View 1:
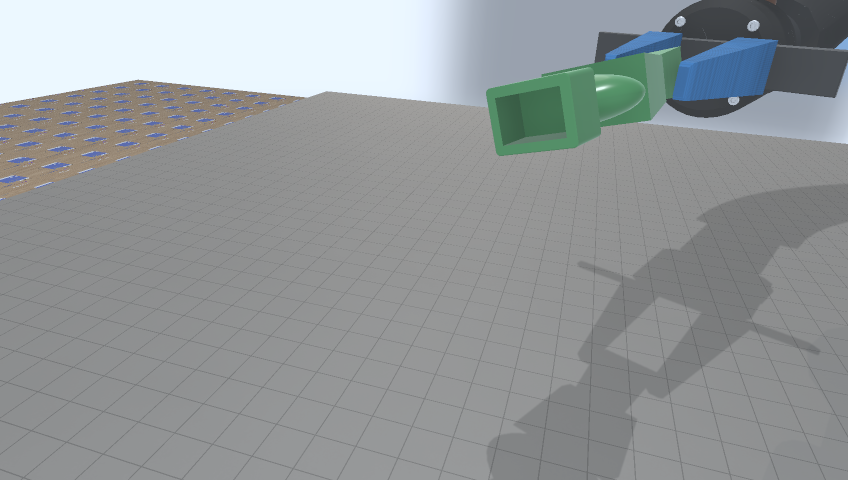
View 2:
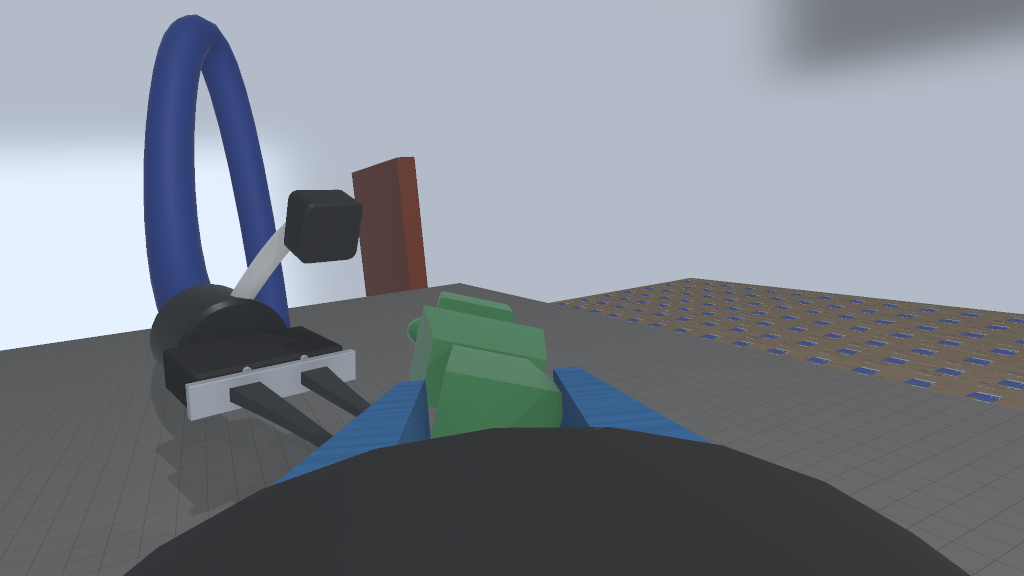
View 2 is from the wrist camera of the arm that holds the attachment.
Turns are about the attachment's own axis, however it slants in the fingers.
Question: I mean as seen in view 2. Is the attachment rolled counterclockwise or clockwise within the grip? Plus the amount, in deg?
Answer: 17° clockwise
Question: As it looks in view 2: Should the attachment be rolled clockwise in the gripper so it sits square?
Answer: no
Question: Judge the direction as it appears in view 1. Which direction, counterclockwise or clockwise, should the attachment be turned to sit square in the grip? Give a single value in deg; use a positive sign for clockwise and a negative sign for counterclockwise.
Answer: 17
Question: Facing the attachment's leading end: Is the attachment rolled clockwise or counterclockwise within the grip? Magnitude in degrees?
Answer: 17° counterclockwise
